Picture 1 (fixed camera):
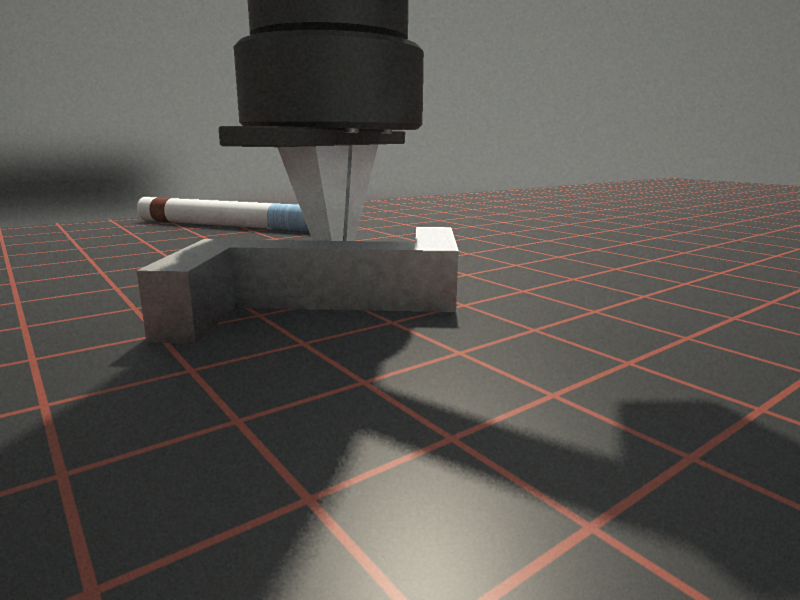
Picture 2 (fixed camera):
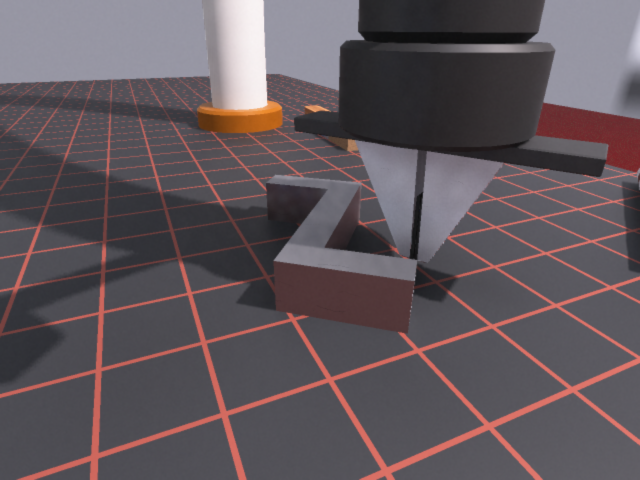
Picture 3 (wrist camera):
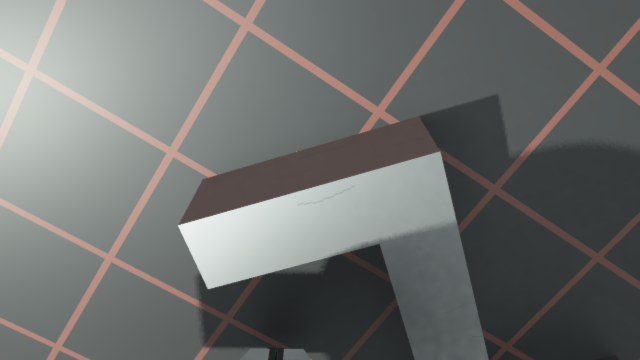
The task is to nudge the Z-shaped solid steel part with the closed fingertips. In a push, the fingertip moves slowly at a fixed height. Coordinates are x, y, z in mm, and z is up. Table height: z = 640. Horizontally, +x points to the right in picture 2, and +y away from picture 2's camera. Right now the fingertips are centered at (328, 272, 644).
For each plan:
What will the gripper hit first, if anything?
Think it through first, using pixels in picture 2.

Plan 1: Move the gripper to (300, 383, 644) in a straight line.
Path of the gripper's tip: (415, 257) to (340, 176)
Height above the table: 4 mm to 4 mm
After 37 mm, a finger hits the Z-shaped solid steel part at (357, 189).
Answer: The Z-shaped solid steel part
